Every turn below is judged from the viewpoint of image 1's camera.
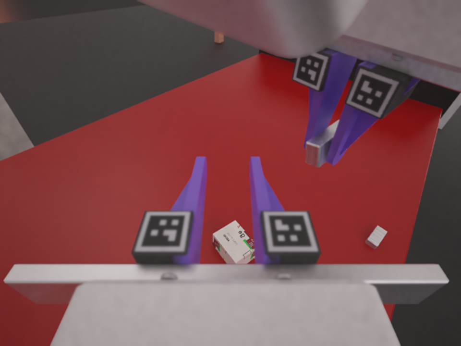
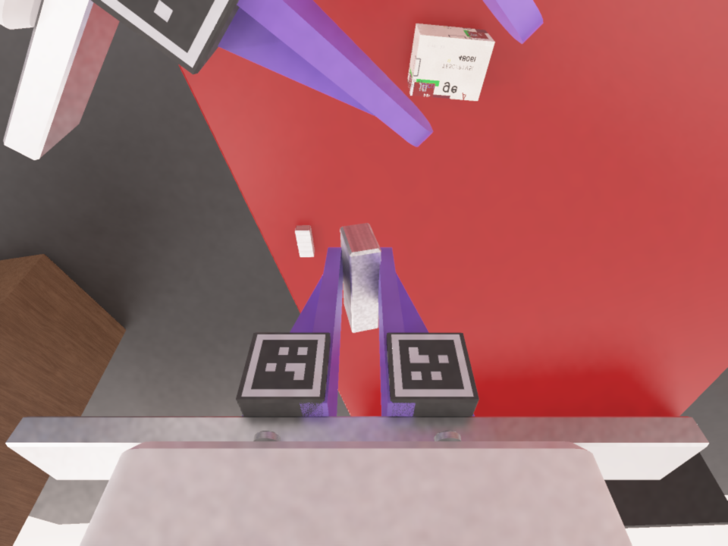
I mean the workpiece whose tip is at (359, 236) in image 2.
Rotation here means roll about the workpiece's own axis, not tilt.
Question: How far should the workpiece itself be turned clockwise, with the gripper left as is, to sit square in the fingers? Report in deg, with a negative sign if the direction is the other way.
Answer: 14

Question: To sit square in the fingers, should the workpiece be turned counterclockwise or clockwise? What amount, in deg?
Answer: clockwise, 14 degrees
